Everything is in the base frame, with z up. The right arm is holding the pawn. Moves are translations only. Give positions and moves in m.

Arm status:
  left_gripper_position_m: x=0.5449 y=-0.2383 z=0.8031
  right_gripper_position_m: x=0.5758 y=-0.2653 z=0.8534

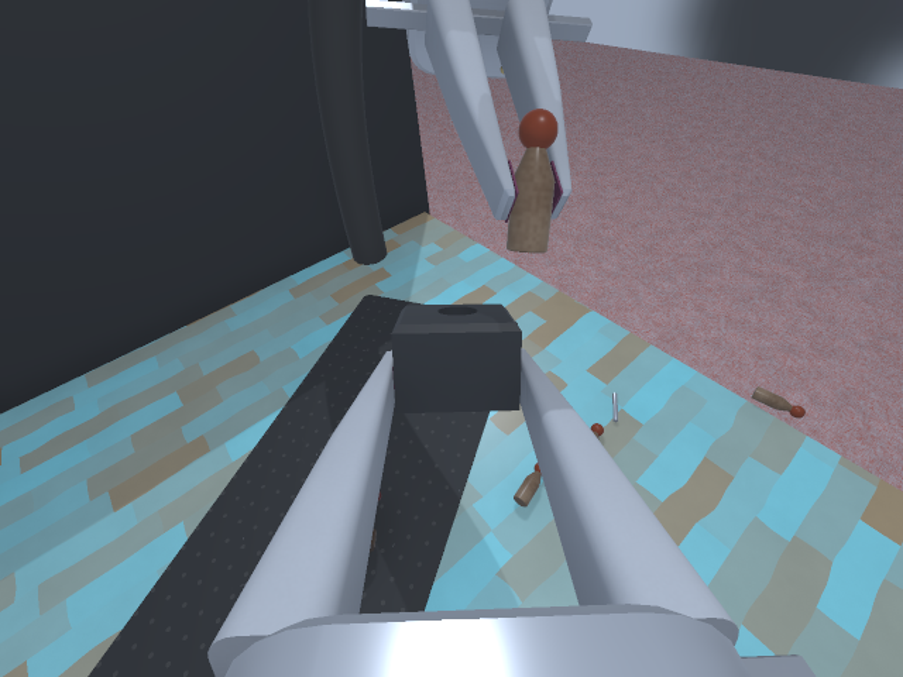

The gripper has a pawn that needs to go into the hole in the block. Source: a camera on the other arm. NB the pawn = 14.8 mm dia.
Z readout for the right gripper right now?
0.8534 m
